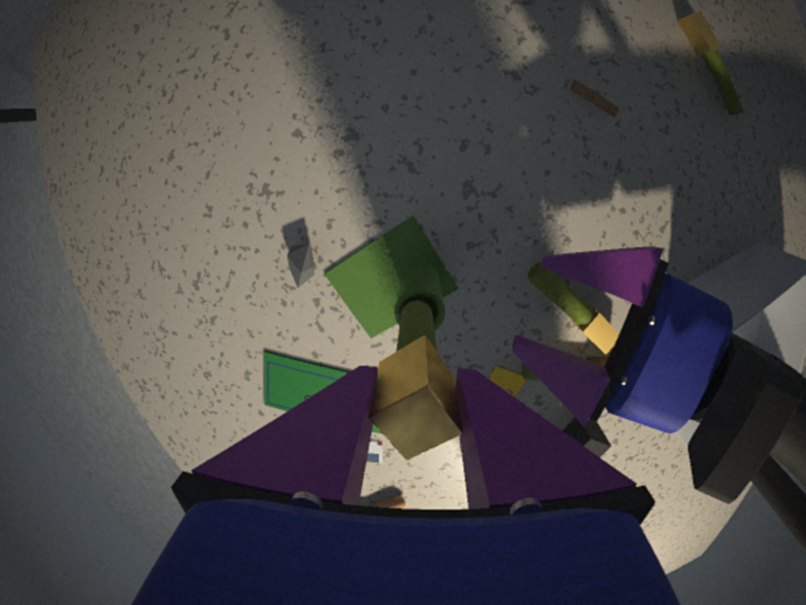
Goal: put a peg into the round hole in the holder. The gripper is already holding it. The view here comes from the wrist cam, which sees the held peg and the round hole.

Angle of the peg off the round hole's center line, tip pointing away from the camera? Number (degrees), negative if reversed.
4.5

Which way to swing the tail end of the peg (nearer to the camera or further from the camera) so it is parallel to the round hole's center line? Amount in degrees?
4.5° further

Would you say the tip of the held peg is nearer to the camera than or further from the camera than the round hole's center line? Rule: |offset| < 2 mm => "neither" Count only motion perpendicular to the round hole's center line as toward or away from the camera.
neither

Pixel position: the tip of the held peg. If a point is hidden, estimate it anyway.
(416, 315)

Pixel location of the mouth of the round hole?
(419, 313)

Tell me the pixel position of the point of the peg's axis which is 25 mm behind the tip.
(416, 332)

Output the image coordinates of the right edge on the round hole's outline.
(437, 313)

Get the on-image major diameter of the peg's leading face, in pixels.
26

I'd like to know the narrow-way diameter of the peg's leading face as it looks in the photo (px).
24

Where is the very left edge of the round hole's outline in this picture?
(401, 313)

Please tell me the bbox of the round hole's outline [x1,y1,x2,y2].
[401, 296, 437, 329]

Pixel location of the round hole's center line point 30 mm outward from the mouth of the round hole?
(419, 339)

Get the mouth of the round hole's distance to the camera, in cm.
17.5 cm

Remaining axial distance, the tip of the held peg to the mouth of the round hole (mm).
1 mm

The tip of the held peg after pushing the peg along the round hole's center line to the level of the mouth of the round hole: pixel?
(416, 314)
